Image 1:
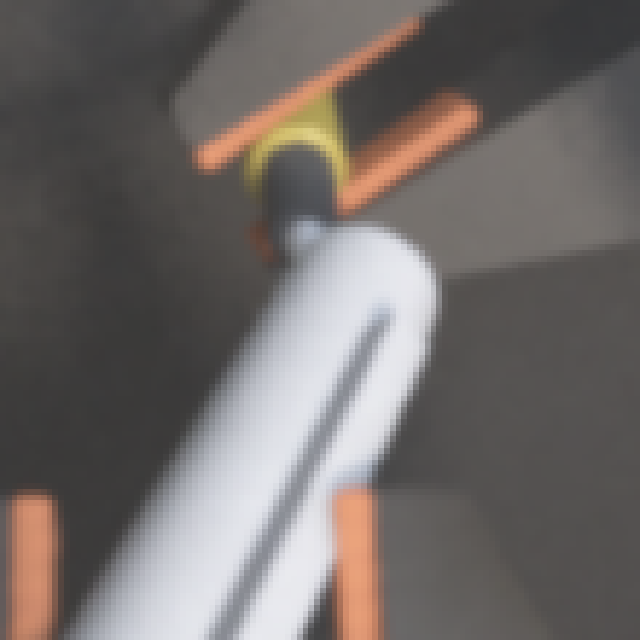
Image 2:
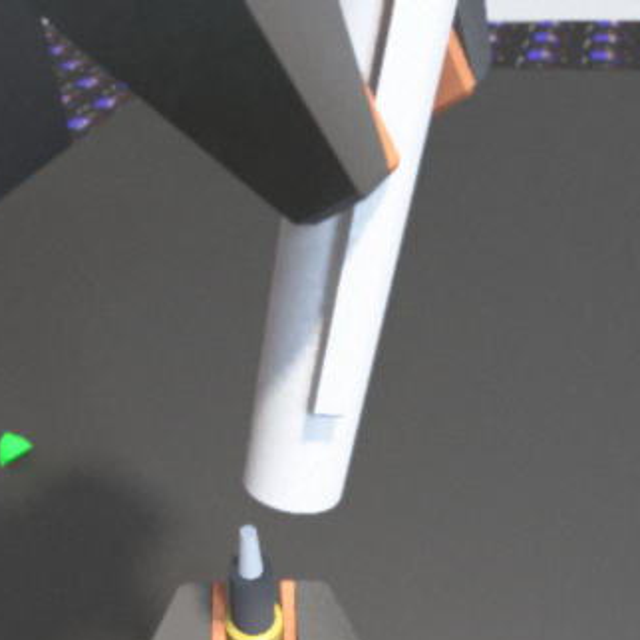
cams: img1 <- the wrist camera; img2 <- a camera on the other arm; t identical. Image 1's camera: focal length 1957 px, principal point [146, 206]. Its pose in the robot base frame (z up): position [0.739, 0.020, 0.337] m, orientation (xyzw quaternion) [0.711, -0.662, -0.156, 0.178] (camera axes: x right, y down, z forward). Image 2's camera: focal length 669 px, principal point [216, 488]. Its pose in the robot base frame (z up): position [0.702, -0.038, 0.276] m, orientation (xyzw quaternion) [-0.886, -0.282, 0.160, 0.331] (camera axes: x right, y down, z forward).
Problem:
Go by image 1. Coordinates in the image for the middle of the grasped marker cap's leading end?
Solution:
[364, 291]
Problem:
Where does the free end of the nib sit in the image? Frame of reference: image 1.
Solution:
[313, 286]
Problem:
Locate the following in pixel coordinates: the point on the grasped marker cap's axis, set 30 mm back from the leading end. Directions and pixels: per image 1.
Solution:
[223, 556]
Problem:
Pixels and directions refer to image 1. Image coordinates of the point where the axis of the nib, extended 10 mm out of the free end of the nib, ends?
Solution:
[323, 357]
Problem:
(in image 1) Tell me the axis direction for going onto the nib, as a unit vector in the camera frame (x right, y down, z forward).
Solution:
[0.00, -0.44, 0.90]
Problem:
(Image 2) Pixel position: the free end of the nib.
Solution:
[248, 531]
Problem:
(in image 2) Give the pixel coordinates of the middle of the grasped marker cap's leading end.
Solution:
[291, 488]
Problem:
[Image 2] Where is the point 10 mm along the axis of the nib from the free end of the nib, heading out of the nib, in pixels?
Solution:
[244, 473]
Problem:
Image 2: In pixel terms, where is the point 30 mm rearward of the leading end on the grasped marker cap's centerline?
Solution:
[355, 153]
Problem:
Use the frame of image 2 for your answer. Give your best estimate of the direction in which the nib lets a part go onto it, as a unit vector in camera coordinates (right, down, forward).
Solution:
[0.07, 0.68, 0.73]
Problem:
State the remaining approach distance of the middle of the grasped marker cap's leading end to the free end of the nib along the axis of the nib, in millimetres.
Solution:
13 mm
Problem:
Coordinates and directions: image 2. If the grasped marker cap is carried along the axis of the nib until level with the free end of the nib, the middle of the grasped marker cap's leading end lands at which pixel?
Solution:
[290, 567]
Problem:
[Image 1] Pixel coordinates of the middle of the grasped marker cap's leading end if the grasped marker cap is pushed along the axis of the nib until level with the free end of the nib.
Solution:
[346, 201]
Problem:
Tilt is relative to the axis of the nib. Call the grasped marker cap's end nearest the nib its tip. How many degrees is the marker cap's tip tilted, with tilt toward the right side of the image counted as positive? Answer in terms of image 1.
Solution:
19°
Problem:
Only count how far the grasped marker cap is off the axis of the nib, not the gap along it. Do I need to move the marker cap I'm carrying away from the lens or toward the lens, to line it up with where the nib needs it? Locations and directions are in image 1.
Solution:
I need to move it away from the lens.
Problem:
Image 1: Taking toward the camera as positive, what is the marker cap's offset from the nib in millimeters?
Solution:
6 mm
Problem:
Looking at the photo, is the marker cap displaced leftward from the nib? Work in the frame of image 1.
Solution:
No
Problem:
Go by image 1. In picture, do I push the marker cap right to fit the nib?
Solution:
No
